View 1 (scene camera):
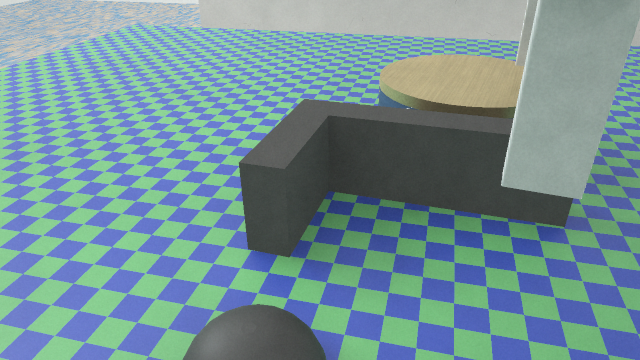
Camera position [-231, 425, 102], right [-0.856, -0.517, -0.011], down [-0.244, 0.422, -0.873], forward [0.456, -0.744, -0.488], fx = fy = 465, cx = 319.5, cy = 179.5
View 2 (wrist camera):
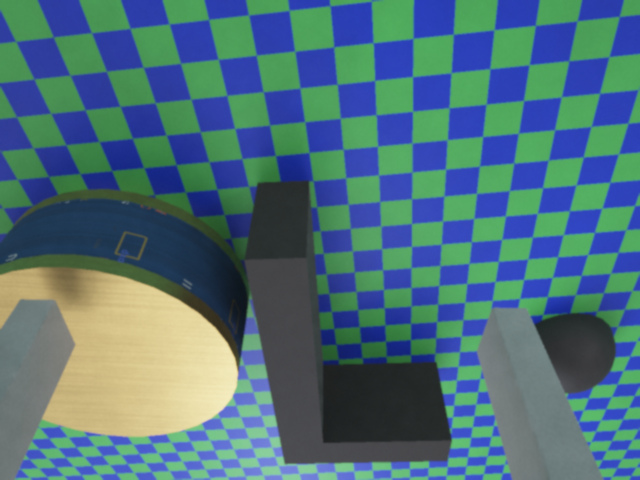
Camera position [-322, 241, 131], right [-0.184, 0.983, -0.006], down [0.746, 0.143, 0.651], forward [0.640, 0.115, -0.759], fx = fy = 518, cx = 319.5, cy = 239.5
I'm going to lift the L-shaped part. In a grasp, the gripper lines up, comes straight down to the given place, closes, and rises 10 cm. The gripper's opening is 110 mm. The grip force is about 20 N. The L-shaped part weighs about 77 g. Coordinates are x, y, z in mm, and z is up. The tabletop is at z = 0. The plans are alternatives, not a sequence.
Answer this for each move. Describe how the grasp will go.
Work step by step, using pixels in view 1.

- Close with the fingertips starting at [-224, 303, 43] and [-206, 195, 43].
Open fingertips: [540, 176] and [537, 67]
Their height above the table: 43 mm
Way in: clear.
Between the pads: nothing. They close 8 mm short of it.
Answer: The fingers miss it, and close on air.

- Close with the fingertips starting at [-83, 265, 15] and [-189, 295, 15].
Open fingertips: [233, 124] and [414, 213]
Their height above the table: 15 mm
Way in: clear.
The fingers overlap it by 20 mm from their tips.
Width at the pads: 27 mm
Once gripped, the pads press on it head-on.
Weight: about 77 g
Center of mass: [386, 164], 32 mm horizontally from the middle of where it's gripped
The pads can hold that.
Answer: It's held firmly, and lifts cleanly.

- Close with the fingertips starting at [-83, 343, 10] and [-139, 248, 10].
Open fingertips: [96, 207] and [349, 145]
Their height above the table: 10 mm
Way in: clear.
The fingers overlap it by 25 mm from their tips.
They only catch its edge, so the first finger pushes it aside.
Answer: A finger catches its edge, and pushes it aside.

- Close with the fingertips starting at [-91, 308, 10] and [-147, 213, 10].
Open fingertips: [182, 173] and [395, 123]
Their height above the table: 10 mm
Way in: a finger hits the can at [410, 80].
Answer: A finger hits the can on the way in.
